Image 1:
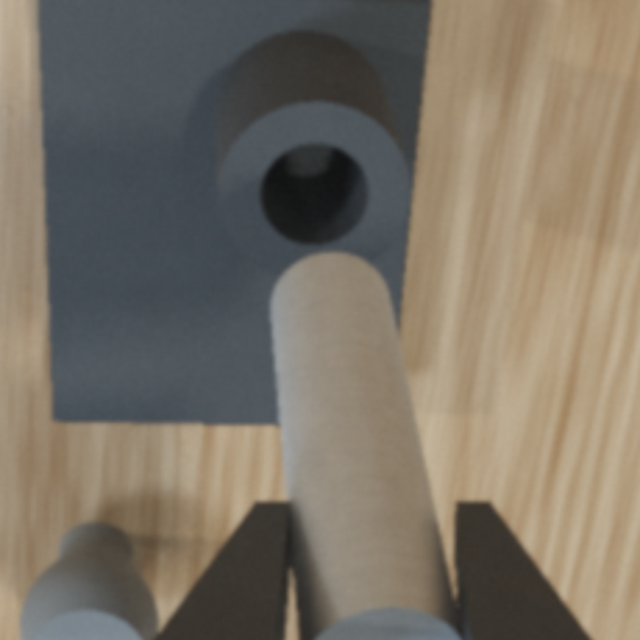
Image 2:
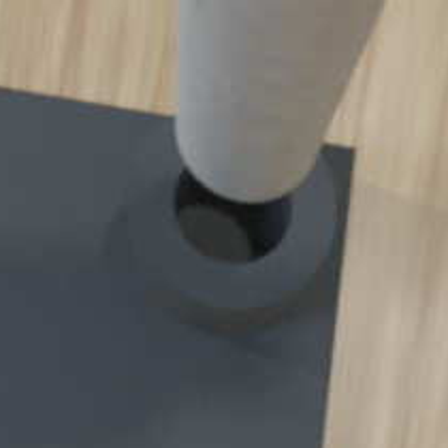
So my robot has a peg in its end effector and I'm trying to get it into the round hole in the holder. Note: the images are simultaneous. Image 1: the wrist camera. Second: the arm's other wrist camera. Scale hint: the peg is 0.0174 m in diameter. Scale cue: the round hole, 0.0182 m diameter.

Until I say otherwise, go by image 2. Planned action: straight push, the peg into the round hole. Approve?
Yes. It's lined up and straight, so slide it straight in.
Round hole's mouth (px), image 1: x=314, y=195
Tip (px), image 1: x=330, y=307
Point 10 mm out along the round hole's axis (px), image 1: x=318, y=219
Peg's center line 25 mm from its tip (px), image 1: x=343, y=393
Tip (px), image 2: x=248, y=130
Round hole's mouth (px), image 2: x=233, y=204
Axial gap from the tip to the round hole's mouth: 41.3 mm
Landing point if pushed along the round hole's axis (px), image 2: x=231, y=202
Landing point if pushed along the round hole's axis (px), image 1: x=312, y=193

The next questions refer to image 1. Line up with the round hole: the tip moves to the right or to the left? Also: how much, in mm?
0.3 mm right

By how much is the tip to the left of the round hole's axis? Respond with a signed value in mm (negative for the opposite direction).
0.3
